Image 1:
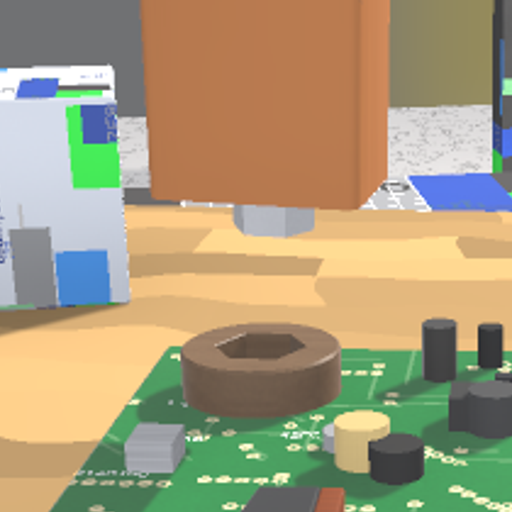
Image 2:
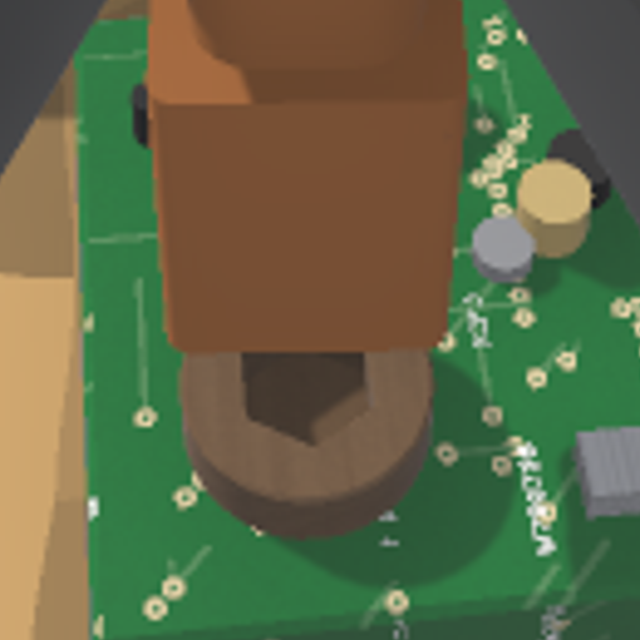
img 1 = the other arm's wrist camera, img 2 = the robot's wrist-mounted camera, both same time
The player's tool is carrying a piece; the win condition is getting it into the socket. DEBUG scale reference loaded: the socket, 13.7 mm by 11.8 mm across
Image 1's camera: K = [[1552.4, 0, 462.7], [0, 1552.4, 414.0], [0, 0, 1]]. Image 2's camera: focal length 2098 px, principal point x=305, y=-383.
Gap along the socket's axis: 18.0 mm
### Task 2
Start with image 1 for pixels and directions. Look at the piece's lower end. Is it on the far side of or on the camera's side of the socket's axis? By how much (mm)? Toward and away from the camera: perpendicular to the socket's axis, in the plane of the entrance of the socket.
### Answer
Camera's side, 0.5 mm
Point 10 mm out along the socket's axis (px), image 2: x=307, y=318
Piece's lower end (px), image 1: x=273, y=228
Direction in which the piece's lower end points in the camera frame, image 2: [0.00, 0.78, 0.63]
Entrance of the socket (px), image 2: x=307, y=377
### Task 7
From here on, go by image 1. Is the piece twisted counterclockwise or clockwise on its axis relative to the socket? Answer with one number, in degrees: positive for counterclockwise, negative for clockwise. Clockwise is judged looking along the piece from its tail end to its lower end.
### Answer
-5
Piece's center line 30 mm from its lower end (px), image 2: x=304, y=15
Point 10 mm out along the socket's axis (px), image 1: x=257, y=281
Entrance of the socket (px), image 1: x=260, y=345
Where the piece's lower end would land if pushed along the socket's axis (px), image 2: x=303, y=350
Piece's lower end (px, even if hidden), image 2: x=304, y=239
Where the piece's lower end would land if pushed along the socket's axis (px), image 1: x=279, y=346
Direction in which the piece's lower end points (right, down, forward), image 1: [-0.02, 0.93, 0.36]
